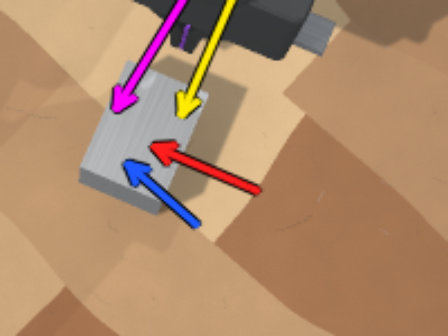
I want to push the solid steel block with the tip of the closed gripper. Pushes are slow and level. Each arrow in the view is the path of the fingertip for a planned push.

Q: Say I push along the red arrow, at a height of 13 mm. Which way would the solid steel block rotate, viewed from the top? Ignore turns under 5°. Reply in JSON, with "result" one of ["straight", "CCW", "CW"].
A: {"result": "straight"}

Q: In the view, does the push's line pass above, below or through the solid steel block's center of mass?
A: Through it

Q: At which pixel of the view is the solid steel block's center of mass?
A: (142, 139)

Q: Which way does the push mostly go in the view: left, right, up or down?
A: left
